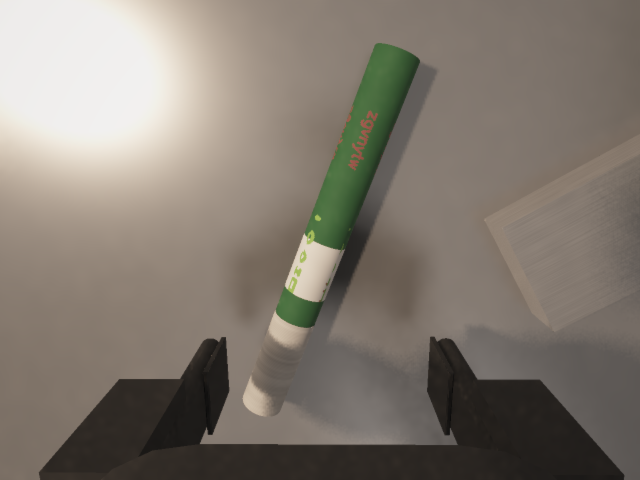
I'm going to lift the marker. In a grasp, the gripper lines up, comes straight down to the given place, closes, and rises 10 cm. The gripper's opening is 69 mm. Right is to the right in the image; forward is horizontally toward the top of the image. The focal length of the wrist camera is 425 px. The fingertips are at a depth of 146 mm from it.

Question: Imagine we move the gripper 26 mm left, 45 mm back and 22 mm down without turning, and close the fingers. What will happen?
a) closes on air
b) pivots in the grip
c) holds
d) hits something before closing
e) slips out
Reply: a

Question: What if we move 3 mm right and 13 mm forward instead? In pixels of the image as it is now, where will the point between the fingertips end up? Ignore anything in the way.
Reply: [336, 330]

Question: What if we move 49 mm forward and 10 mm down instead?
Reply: [328, 219]
